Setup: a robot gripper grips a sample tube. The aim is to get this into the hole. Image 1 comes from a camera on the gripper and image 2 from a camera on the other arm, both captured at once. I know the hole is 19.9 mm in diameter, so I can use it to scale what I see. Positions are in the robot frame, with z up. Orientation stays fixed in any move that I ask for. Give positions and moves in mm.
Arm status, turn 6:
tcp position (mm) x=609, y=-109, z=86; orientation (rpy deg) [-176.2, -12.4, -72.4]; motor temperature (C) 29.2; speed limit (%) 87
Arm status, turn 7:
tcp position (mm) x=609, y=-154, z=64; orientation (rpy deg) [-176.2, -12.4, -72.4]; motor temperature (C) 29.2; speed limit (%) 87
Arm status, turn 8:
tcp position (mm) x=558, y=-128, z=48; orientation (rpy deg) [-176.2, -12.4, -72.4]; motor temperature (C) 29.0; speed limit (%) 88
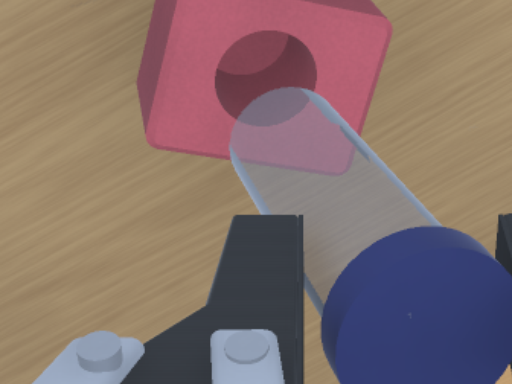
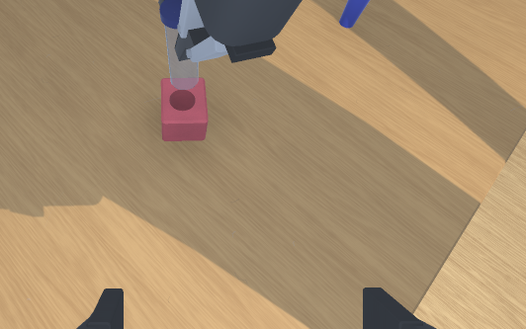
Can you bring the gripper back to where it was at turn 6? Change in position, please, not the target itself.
x=51, y=19, z=38
